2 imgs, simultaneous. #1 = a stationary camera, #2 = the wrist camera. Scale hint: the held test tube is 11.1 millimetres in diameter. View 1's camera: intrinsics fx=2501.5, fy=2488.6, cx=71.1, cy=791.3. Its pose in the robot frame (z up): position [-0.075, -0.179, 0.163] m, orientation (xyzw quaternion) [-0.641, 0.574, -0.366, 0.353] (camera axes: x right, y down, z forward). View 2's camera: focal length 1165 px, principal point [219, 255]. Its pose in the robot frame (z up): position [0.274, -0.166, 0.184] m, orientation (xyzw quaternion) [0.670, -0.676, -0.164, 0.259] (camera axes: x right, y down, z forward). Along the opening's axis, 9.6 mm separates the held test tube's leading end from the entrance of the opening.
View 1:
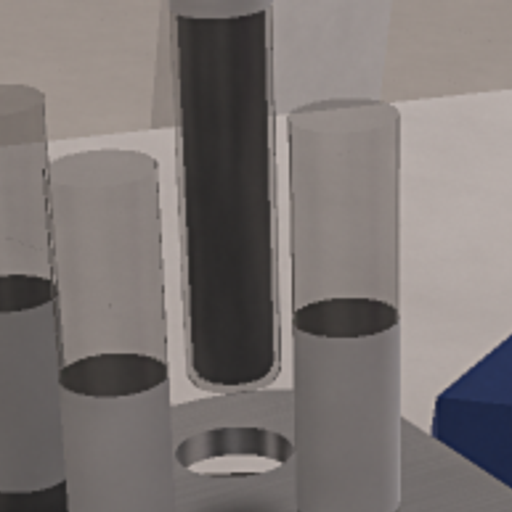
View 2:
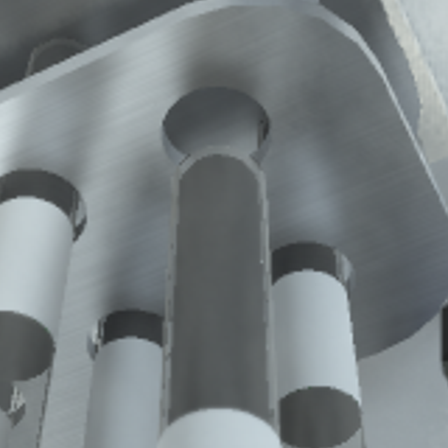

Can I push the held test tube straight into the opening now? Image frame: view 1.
Yes. It's lined up and straight, so push it straight in.

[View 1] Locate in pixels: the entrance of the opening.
[234, 451]

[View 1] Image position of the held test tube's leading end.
[233, 376]

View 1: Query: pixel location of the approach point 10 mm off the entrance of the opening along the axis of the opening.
[231, 372]

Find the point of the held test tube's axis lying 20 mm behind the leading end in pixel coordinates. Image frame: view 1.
[227, 210]

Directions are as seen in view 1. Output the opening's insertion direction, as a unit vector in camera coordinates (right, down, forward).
[0.07, 0.84, 0.53]

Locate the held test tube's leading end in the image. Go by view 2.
[218, 180]

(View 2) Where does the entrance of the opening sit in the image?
[216, 134]

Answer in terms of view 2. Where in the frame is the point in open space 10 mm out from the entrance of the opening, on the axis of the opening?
[216, 181]

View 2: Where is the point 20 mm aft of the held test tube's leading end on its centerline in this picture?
[218, 289]

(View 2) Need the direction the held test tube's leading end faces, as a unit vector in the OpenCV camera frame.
[0.00, -0.62, 0.78]

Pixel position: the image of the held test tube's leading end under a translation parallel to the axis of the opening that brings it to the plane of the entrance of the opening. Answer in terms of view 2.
[218, 136]

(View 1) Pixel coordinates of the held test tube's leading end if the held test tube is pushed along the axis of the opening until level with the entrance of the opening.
[236, 452]

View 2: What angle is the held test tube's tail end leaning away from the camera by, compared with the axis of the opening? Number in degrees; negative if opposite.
0

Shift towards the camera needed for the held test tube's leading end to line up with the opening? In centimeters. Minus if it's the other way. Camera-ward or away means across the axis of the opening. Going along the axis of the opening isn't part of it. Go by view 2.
0.0
